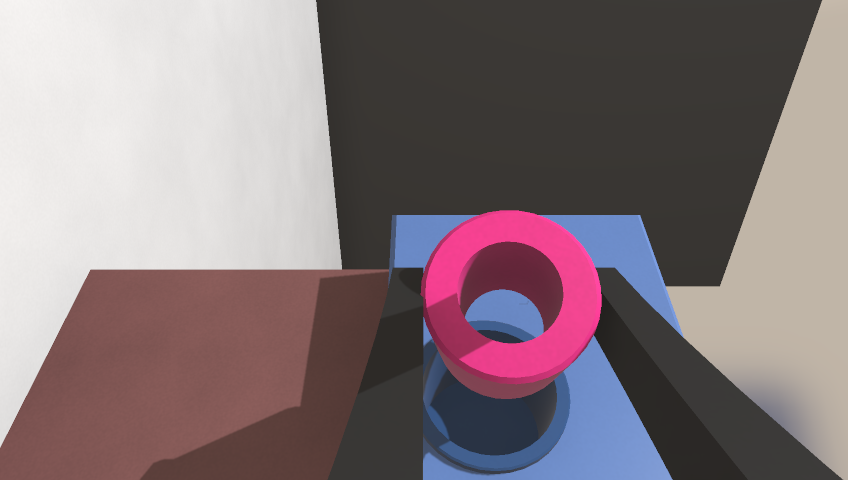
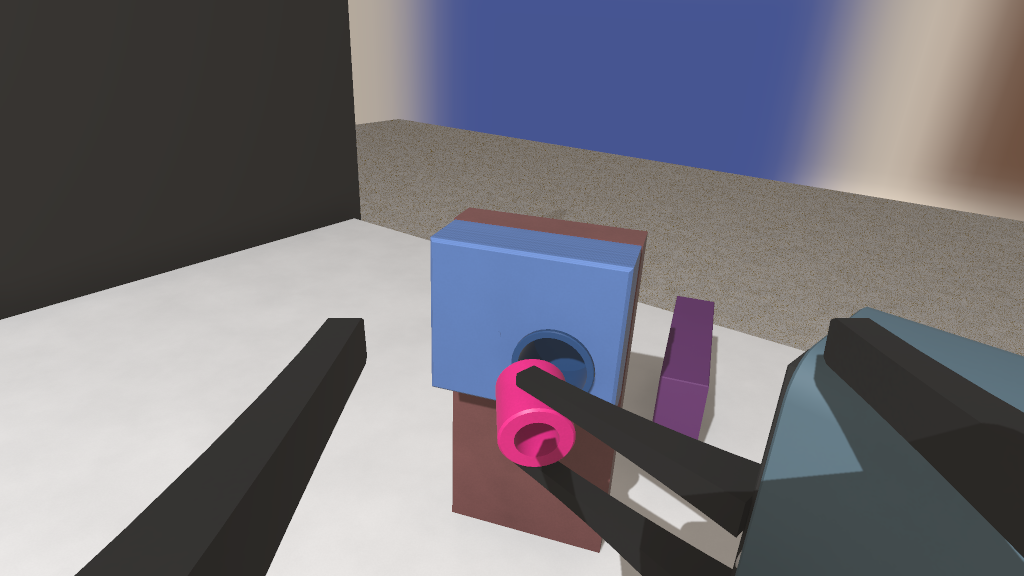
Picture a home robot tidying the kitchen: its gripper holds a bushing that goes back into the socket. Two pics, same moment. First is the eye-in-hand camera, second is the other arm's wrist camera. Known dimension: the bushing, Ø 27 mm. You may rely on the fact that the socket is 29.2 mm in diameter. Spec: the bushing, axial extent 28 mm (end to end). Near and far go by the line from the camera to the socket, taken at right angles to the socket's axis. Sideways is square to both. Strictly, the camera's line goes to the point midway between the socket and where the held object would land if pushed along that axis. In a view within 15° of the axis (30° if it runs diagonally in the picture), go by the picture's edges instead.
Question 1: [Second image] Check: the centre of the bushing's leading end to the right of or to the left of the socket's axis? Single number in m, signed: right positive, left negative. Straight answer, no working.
-0.004
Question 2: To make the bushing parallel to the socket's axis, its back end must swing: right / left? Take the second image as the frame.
left
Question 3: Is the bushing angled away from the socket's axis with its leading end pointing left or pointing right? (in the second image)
left
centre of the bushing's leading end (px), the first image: [503, 328]
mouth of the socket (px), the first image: [489, 387]
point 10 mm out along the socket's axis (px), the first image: [493, 365]
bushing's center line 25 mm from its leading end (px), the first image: [508, 296]
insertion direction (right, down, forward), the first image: [0.00, 0.66, 0.75]
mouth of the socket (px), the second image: [551, 369]
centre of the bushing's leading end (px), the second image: [530, 387]
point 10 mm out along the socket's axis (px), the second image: [545, 382]
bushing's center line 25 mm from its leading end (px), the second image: [536, 433]
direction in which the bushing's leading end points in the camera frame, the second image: [-0.05, -0.49, 0.87]
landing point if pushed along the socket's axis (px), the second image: [542, 364]
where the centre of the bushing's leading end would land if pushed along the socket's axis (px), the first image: [494, 371]
